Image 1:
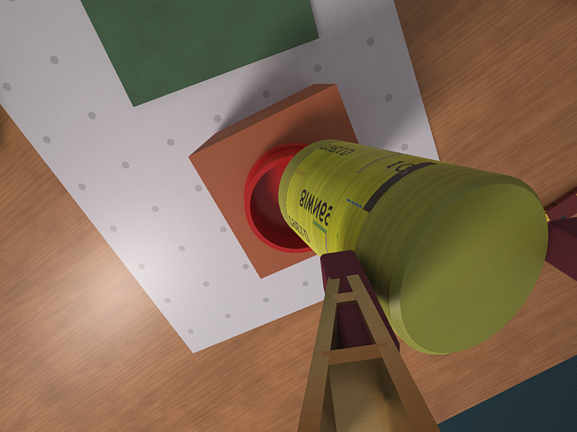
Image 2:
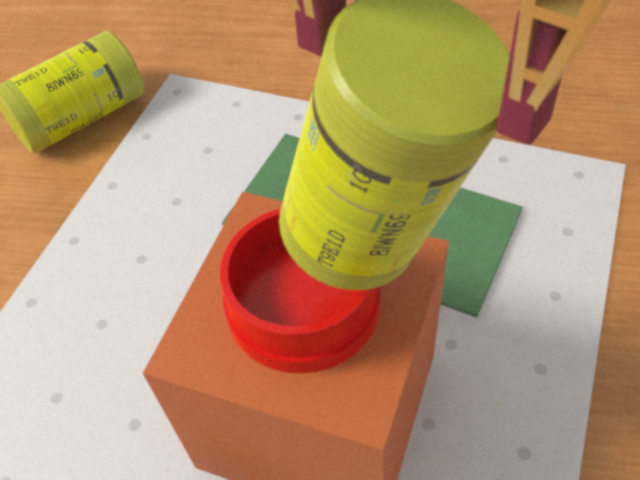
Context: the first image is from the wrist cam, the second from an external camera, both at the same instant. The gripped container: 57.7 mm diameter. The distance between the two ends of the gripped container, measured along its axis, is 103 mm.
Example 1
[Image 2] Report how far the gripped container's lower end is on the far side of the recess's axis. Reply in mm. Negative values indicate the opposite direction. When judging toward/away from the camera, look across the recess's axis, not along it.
0.7

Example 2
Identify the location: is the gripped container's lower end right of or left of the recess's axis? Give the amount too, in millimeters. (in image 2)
Right, 23.0 mm

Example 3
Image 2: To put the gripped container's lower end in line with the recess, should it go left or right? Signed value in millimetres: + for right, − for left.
-23.0

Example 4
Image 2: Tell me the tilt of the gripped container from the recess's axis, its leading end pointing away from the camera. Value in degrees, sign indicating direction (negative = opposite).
11

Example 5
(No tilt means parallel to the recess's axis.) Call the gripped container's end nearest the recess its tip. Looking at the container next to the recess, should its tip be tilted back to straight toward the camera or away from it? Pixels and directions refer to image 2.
Its tip should be tilted back toward the camera.

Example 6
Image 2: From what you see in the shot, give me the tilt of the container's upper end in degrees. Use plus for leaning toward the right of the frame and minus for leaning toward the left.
13°
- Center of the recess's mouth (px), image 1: x=297, y=207
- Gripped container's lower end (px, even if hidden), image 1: x=325, y=190
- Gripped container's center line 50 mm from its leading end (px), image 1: x=375, y=218
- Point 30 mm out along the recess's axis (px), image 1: x=300, y=225
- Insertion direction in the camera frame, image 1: [-0.05, -0.38, 0.93]
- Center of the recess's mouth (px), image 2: x=297, y=265
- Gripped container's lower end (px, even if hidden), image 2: x=348, y=227
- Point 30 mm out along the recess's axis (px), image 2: x=291, y=221
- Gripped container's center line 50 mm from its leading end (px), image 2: x=379, y=160
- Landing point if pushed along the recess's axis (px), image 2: x=350, y=258
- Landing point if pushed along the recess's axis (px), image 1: x=320, y=180
